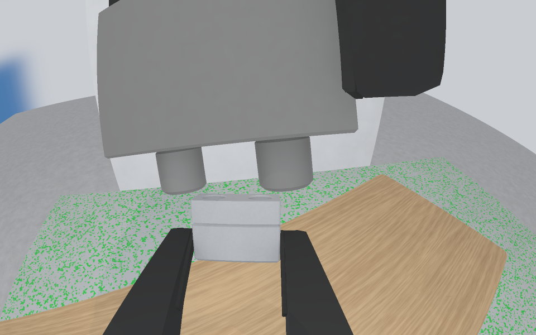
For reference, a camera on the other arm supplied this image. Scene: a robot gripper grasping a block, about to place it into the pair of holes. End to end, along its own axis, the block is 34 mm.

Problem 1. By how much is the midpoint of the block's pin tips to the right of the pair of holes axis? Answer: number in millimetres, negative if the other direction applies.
-1.2

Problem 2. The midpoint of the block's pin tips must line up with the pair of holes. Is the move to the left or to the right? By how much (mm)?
right, 1.2 mm

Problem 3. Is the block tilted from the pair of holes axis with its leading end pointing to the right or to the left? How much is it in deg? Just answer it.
right, 6.9°

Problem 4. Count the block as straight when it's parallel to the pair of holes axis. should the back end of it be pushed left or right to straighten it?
right

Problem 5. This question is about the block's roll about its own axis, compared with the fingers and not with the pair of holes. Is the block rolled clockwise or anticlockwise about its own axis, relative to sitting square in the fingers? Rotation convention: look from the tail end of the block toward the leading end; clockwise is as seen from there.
anticlockwise

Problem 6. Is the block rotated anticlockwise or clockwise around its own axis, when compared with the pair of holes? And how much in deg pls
clockwise, 13.8°

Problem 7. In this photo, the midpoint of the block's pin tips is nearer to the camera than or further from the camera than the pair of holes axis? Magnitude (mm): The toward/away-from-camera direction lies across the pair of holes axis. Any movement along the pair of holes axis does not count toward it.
nearer, 54.2 mm

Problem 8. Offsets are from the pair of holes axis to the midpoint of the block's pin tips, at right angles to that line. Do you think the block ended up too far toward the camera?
Yes

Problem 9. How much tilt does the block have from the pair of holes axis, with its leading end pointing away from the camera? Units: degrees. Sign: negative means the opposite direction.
4.9

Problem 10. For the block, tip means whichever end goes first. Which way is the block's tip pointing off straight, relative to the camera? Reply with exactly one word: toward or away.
away
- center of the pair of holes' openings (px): (236, 197)
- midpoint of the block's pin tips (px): (231, 187)
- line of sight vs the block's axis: 76.8°
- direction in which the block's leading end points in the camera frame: [0.11, 0.98, 0.16]
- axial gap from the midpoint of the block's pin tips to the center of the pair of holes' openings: 11.8 mm
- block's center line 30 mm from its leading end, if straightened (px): (234, 12)
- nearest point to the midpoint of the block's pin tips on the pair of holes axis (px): (236, 166)
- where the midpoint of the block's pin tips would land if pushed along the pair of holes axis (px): (233, 256)
